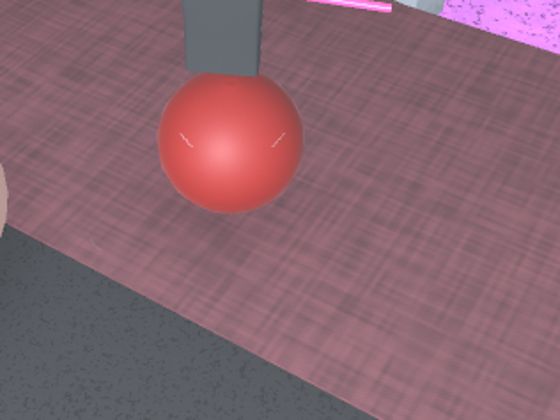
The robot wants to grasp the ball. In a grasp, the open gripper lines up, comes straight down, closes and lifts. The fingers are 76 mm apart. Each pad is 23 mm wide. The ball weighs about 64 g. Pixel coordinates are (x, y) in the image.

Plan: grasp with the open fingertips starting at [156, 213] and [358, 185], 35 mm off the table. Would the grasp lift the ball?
No.
